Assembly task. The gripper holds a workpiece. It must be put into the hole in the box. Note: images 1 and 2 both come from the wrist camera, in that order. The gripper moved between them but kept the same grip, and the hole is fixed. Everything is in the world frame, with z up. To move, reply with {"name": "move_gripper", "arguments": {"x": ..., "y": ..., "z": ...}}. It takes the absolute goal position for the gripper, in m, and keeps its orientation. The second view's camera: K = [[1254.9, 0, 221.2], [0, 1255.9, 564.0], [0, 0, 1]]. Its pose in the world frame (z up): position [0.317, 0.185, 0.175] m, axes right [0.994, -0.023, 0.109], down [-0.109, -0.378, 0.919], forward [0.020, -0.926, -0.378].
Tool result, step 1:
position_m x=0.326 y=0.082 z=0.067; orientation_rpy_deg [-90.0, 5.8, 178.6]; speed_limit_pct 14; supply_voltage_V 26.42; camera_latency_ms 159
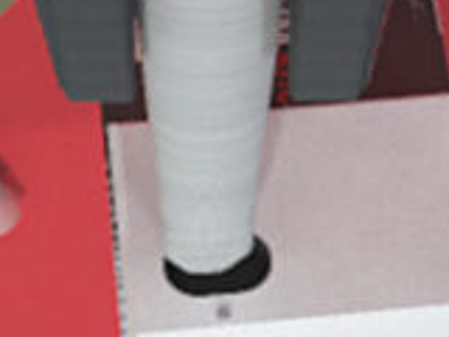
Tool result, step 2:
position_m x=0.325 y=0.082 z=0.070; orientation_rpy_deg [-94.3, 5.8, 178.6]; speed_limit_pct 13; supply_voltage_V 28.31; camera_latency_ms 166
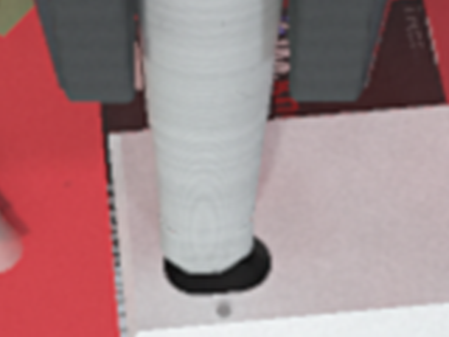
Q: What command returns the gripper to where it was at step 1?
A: {"name": "move_gripper", "arguments": {"x": 0.326, "y": 0.082, "z": 0.067}}
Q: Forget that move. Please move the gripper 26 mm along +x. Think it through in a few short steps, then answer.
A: Now at x=0.325 y=0.082 z=0.070
Move by x=0.026 y=0.000 z=0.000
x: 0.325 + 0.026 = 0.351
y: 0.082 + 0.000 = 0.082
z: 0.070 + 0.000 = 0.070
Final answer: {"name": "move_gripper", "arguments": {"x": 0.351, "y": 0.082, "z": 0.070}}
